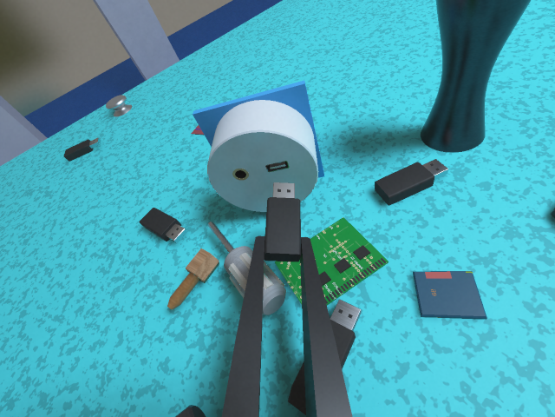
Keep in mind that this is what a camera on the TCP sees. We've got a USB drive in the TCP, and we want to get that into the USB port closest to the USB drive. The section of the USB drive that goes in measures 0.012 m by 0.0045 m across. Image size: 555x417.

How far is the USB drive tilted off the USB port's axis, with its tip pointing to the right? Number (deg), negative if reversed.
1.8
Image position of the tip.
(283, 185)
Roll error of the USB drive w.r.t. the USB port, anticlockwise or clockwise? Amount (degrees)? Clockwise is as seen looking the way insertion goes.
Clockwise, 18.2°
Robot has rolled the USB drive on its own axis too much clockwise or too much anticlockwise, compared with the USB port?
clockwise
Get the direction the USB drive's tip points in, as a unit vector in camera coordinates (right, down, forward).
[0.03, -0.84, 0.55]
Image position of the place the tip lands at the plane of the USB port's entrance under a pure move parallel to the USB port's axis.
(283, 167)
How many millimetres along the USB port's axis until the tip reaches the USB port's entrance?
14.2 mm
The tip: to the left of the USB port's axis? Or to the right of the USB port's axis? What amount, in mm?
Right, 3.7 mm
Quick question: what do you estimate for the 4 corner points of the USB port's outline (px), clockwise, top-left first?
(266, 165), (286, 161), (288, 167), (268, 171)
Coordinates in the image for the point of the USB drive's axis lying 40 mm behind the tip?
(282, 250)
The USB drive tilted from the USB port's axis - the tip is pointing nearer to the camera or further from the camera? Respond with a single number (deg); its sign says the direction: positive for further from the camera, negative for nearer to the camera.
-6.3
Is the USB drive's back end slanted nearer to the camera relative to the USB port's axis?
No
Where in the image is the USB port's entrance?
(277, 166)
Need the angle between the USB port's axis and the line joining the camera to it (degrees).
41.8°
